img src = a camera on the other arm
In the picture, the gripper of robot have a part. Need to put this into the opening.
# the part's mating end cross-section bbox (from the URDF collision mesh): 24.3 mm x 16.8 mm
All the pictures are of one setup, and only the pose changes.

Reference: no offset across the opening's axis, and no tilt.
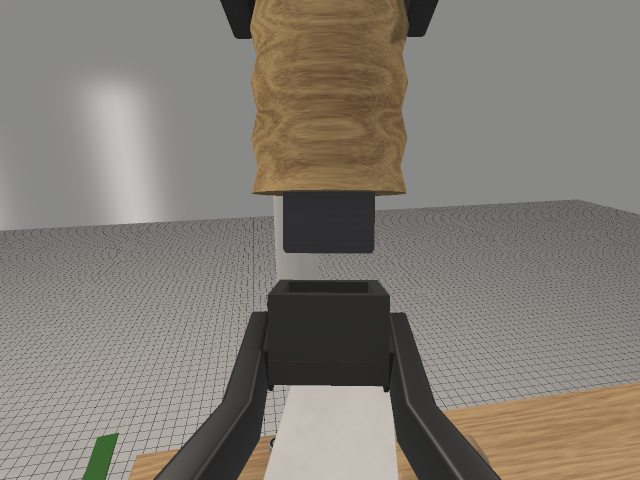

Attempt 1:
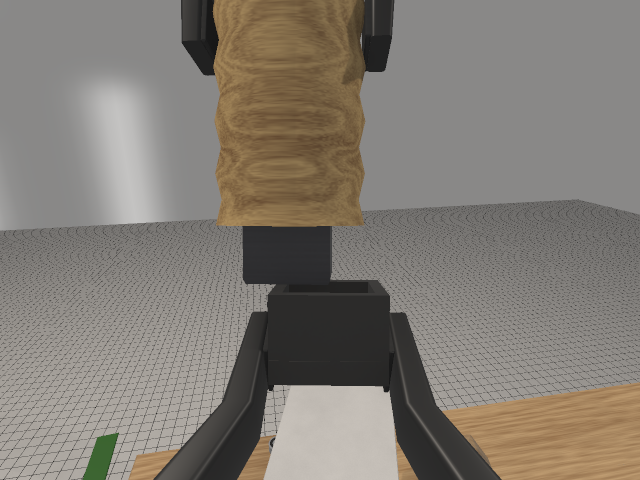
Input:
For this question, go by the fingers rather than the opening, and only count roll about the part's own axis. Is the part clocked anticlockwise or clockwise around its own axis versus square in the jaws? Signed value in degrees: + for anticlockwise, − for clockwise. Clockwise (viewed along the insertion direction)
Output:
0
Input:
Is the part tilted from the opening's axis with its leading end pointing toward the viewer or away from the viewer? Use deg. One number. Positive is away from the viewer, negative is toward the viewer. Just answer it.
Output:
0
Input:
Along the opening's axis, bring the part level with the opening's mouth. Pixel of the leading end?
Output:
x=290, y=284

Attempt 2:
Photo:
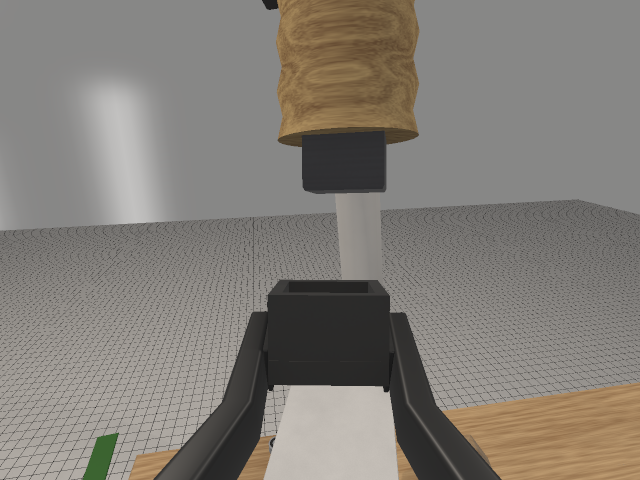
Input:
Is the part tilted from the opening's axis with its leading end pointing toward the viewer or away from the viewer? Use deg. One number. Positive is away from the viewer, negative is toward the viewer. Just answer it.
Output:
0
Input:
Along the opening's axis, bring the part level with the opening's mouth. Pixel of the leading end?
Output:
x=346, y=280

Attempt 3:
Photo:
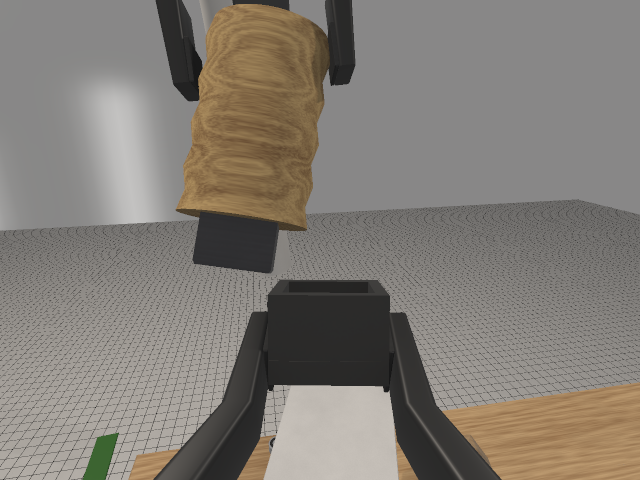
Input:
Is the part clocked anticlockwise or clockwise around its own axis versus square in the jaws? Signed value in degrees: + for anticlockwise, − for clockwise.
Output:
2
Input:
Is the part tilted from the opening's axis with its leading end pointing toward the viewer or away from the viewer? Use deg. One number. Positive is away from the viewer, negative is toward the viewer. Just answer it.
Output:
-8
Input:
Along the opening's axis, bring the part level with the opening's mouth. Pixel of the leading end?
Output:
x=235, y=277

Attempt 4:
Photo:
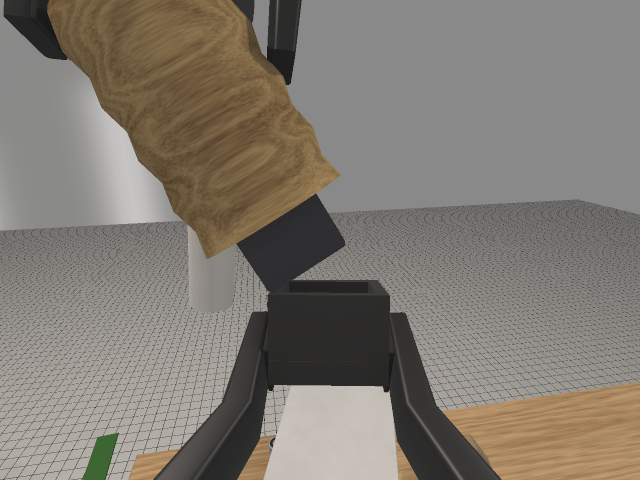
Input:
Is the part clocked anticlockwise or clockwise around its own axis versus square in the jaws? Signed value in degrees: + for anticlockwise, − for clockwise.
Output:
1
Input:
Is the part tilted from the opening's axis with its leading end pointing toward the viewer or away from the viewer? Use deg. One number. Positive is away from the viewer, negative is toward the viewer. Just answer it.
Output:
8
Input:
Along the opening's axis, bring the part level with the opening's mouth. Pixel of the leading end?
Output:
x=305, y=287
